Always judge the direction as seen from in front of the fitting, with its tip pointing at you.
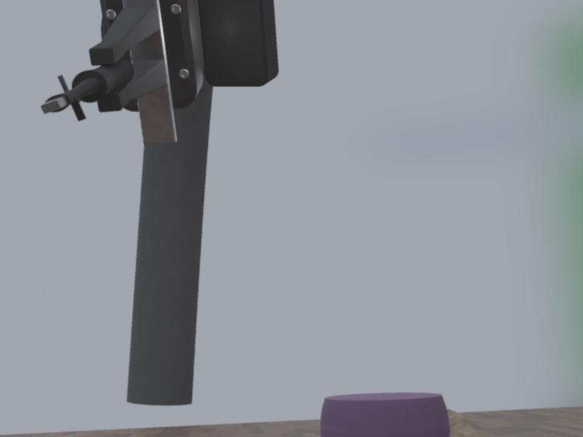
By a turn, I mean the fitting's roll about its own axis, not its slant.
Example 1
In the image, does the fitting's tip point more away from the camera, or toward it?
toward
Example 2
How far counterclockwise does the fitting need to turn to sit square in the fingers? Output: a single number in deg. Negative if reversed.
-16
